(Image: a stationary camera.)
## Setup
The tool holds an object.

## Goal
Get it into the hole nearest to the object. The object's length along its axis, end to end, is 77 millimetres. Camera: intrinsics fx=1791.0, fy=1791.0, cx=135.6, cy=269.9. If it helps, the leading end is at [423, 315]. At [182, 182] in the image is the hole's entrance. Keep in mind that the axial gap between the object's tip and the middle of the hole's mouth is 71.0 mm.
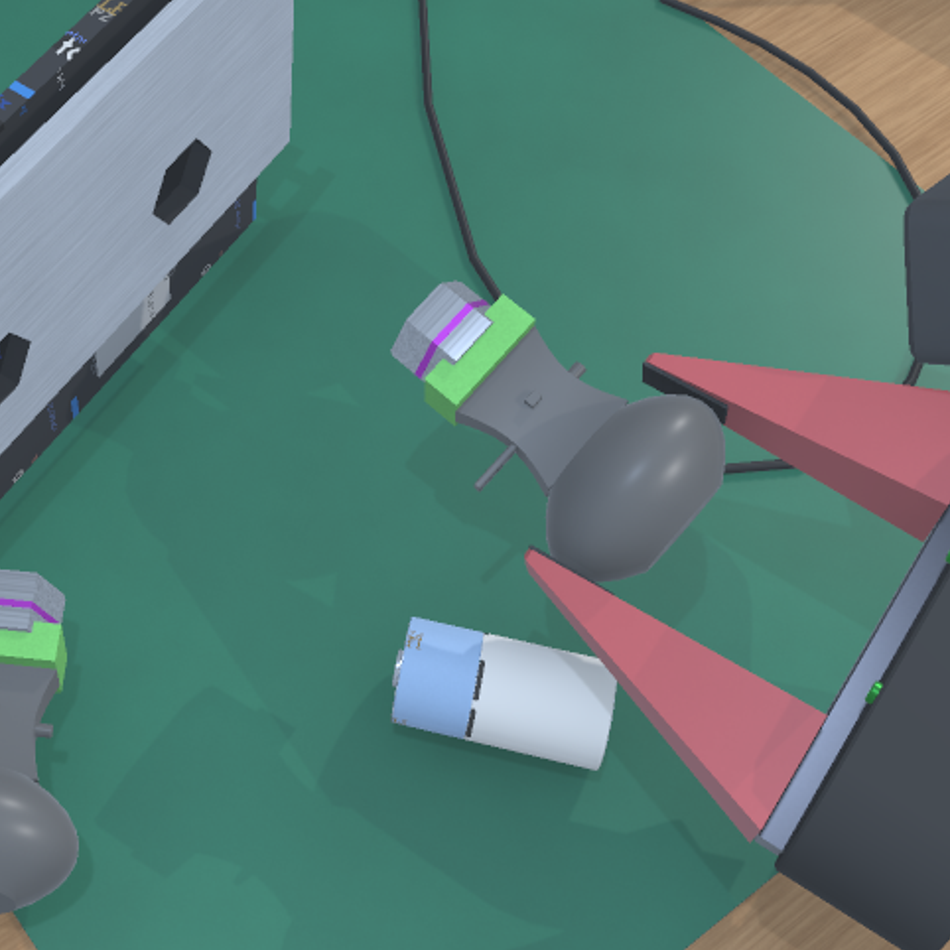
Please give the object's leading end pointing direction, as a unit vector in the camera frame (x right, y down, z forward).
[-0.71, -0.61, 0.35]
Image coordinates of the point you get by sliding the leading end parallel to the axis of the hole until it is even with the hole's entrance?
[186, 185]
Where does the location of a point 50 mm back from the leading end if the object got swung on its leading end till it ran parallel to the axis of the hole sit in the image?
[609, 418]
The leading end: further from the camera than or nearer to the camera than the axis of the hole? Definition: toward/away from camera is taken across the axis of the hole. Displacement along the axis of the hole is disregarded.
further
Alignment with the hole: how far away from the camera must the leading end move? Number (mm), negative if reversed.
-3.3
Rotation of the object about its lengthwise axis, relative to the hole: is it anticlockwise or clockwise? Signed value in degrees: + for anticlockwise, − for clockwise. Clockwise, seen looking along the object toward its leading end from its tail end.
16
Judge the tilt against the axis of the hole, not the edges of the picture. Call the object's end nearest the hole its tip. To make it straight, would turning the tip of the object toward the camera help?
No
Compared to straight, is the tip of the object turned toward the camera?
Yes
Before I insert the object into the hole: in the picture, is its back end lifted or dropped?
Dropped
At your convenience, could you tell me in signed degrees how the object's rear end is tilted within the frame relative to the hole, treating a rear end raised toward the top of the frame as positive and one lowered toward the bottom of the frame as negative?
-10°
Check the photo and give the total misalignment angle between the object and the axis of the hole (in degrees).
10°
